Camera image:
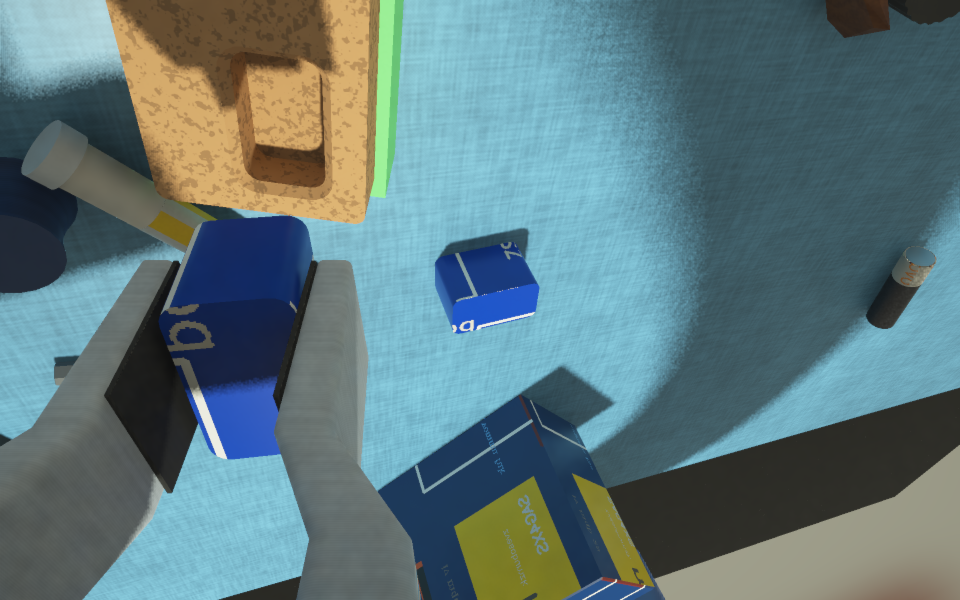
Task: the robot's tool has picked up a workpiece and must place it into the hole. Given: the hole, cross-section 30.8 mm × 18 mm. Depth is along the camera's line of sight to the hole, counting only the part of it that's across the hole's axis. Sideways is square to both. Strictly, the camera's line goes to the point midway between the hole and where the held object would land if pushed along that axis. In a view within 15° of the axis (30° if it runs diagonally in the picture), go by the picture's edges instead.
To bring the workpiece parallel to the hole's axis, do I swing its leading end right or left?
right
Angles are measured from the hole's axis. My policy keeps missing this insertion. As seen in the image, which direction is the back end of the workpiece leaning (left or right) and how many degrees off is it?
Right, 4 degrees
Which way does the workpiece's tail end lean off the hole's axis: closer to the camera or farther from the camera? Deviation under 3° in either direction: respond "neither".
closer
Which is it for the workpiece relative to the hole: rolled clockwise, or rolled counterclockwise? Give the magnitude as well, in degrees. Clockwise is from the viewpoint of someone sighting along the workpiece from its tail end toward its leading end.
8° counterclockwise
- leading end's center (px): [267, 297]
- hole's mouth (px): [278, 130]
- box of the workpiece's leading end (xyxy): [188, 213, 333, 368]
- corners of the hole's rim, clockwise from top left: [224, 54], [319, 68], [324, 194], [243, 184]
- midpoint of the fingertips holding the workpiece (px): [263, 314]
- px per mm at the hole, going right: 5.1
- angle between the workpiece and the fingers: 10°
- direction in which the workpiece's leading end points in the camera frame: [-0.13, -0.61, 0.78]
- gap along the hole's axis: 46 mm
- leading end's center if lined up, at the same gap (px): [207, 285]
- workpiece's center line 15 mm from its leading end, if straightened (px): [241, 370]
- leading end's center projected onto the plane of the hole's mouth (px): [323, 140]
